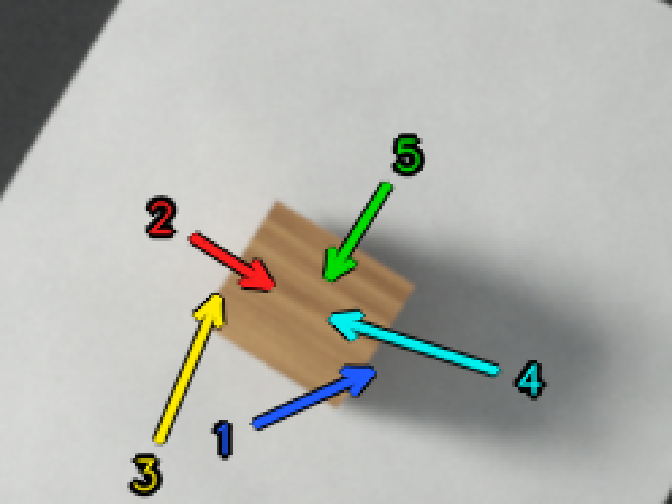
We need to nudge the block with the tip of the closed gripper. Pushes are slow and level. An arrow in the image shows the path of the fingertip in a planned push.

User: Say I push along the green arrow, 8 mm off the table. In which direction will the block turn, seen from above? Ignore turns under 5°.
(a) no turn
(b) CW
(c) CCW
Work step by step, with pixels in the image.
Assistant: The push goes from [386, 186] to [330, 275].
In the image, it goes mostly down.
The center of mass is at [307, 307].
The push's line passes through the center of mass.
Pushing down, through the center of mass, slides it with almost no turn.
Answer: a
